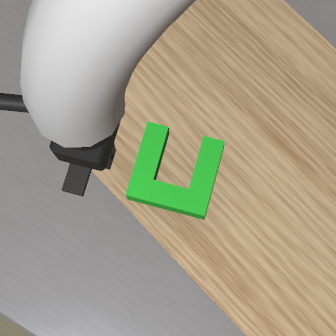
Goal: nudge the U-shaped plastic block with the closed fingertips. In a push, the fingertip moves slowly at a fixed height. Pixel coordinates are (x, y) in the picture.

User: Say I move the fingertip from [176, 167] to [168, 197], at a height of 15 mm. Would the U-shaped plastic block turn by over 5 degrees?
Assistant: No.

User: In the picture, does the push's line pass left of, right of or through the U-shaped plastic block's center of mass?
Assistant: Through it

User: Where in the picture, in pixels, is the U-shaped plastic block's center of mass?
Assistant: [174, 175]

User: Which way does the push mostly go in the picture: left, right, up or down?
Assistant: down
